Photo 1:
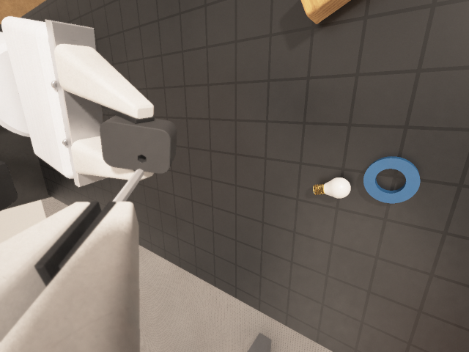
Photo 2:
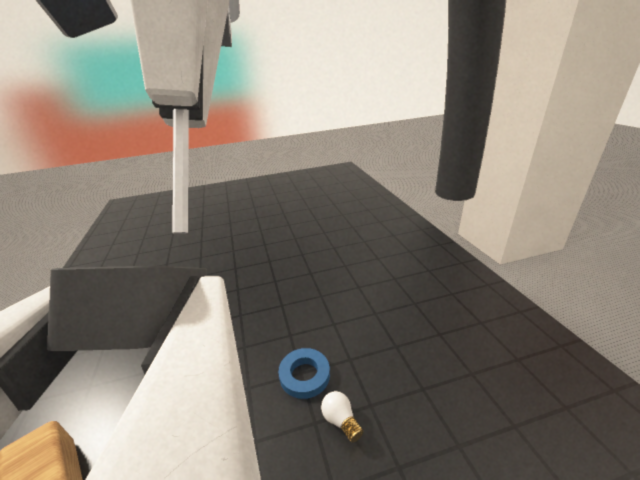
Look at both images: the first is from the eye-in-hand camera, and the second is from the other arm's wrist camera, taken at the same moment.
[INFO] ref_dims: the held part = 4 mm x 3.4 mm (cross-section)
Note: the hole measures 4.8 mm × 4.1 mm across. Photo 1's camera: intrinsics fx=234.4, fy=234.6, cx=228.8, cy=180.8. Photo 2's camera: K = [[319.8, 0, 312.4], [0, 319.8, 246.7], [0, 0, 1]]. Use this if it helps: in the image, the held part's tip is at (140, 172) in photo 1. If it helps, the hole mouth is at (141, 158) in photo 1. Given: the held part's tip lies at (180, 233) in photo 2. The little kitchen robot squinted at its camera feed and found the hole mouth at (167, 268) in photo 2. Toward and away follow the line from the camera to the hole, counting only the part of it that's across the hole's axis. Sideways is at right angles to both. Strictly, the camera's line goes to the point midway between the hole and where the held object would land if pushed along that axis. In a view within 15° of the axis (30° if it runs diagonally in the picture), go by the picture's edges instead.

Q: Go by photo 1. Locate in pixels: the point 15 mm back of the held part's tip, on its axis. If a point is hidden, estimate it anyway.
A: (128, 188)
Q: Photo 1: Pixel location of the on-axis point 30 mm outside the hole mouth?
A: (117, 190)
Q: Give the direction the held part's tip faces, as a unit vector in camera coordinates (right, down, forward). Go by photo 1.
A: [0.00, -0.49, 0.87]
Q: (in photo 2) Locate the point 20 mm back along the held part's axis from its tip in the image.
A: (180, 160)
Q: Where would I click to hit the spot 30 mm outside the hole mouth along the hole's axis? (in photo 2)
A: (168, 154)
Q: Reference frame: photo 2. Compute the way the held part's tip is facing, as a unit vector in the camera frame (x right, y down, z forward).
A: [0.03, 1.00, -0.08]
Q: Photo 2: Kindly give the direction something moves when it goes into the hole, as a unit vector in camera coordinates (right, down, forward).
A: [0.03, 1.00, -0.08]
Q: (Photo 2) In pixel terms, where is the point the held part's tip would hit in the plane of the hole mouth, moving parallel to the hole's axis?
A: (179, 268)
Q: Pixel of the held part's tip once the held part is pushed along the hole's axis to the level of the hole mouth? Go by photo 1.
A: (146, 163)
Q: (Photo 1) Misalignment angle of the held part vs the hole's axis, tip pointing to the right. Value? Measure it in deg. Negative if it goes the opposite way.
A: 0
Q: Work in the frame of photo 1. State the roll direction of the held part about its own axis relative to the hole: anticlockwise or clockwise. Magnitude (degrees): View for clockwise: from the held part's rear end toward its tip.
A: anticlockwise, 7°
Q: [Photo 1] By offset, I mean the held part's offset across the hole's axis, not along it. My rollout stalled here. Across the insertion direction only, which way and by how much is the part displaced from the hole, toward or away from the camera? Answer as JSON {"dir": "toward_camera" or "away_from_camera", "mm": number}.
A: {"dir": "away_from_camera", "mm": 1}
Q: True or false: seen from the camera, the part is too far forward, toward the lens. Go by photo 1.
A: False
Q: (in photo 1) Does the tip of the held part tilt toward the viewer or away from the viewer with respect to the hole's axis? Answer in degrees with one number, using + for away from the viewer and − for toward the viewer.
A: 0
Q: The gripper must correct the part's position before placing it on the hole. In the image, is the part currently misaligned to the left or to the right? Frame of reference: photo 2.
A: To the right
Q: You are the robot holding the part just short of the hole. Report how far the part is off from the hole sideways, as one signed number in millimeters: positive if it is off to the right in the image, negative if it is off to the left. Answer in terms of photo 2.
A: +3 mm
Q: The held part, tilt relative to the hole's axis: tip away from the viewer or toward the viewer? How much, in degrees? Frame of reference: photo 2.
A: 0°
